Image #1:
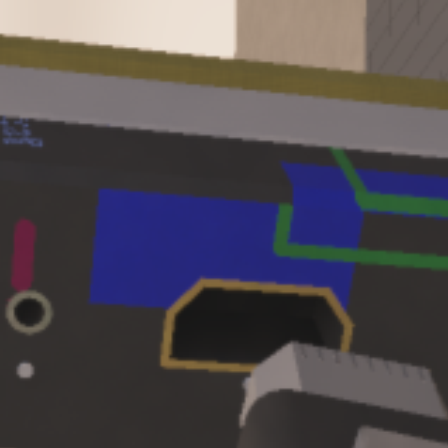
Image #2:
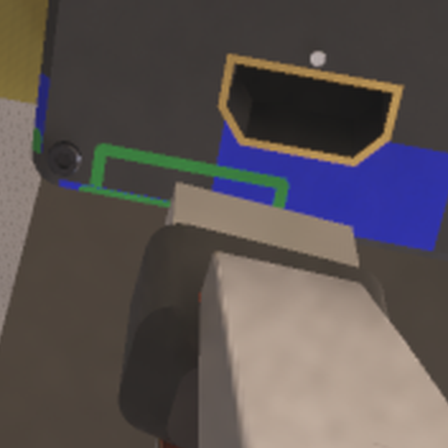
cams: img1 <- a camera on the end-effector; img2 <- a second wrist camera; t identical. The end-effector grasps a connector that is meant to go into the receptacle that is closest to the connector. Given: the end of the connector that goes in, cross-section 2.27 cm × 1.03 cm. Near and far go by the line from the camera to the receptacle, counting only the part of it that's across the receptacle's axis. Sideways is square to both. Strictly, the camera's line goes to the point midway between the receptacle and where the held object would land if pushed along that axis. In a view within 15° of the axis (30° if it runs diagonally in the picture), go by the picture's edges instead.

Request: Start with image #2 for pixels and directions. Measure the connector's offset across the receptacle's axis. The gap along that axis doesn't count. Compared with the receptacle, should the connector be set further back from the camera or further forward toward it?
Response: Further forward

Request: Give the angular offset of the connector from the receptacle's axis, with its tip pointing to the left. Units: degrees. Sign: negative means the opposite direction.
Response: 5

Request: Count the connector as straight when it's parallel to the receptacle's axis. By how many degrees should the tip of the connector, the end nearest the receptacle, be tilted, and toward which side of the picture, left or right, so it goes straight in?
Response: 5° to the right

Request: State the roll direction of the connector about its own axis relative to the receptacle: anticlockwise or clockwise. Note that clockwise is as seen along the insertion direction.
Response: Clockwise
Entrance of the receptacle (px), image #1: (259, 328)
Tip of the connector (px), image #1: (347, 395)
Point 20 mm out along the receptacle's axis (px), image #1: (284, 395)
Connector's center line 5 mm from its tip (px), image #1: (352, 415)
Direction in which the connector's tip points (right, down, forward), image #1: [-0.06, -0.55, 0.83]
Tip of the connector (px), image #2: (252, 240)
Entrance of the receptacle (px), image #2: (305, 113)
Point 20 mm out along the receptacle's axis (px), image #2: (300, 160)
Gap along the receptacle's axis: 33.3 mm
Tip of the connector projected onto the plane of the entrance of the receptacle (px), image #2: (268, 152)
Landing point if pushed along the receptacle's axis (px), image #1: (297, 282)
